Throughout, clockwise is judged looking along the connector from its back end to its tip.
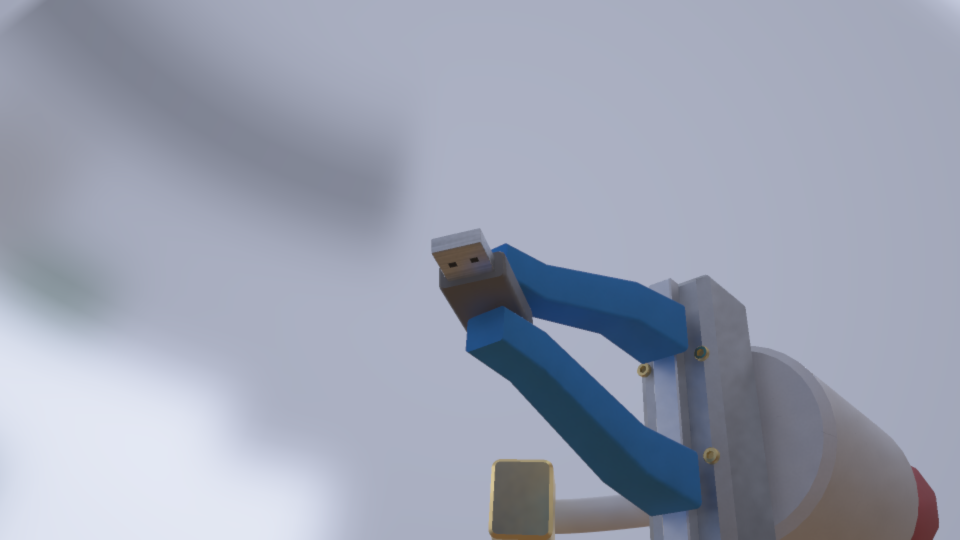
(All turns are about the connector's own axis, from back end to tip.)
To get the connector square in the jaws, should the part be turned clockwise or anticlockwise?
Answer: Anticlockwise
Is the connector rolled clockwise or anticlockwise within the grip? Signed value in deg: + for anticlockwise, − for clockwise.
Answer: -7
